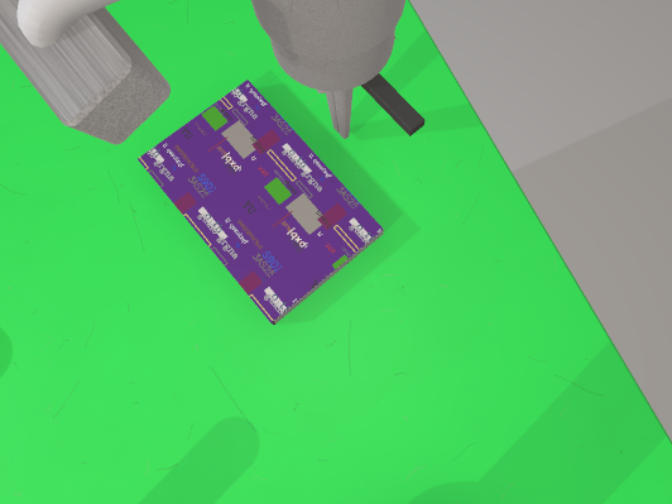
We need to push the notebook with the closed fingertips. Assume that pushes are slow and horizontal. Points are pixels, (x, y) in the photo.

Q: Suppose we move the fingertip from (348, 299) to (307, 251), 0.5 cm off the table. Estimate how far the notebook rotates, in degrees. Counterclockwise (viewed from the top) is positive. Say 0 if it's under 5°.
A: 0
